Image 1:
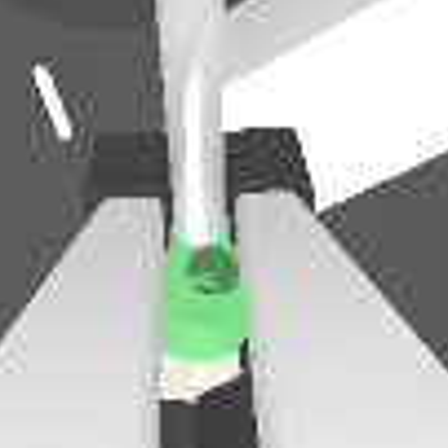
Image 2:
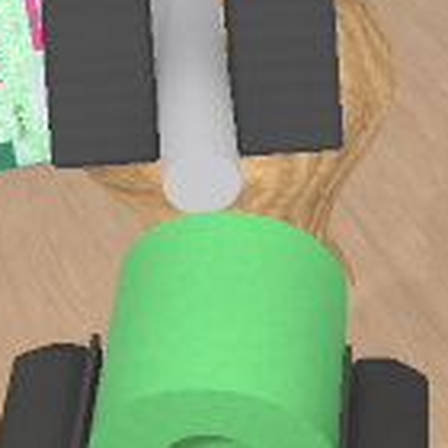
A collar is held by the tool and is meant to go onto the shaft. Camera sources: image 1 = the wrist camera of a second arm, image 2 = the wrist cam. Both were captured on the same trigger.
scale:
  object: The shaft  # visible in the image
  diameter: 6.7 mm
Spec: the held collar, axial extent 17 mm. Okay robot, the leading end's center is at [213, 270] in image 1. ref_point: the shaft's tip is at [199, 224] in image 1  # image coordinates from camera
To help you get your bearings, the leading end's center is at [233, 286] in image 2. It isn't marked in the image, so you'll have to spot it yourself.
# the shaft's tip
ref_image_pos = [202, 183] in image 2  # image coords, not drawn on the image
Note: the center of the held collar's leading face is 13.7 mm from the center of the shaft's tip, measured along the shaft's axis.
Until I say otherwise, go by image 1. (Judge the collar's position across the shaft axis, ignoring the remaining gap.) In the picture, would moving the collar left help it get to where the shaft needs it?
Yes

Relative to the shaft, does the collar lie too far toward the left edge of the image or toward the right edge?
It lies too far toward the right edge.

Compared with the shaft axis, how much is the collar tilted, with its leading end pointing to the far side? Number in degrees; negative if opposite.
-6.8

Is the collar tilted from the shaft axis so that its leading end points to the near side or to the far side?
Near side

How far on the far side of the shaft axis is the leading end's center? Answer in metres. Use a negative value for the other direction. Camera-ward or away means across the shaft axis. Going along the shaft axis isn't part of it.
0.000

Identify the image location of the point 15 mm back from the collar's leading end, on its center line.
[198, 303]

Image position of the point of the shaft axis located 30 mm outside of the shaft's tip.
[203, 316]

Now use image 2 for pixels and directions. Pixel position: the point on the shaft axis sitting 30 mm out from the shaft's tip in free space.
[226, 441]

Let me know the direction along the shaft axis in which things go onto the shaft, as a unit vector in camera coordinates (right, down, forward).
[-0.10, -0.64, 0.76]

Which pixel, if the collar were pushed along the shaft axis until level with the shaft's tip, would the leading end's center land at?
[221, 180]

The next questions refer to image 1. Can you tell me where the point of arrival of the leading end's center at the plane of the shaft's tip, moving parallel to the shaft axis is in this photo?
[212, 225]
